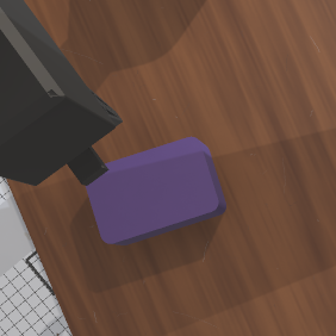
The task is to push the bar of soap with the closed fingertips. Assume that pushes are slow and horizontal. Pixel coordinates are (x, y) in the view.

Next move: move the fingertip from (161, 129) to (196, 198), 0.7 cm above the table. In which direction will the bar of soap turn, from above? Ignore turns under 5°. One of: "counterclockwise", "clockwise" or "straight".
clockwise
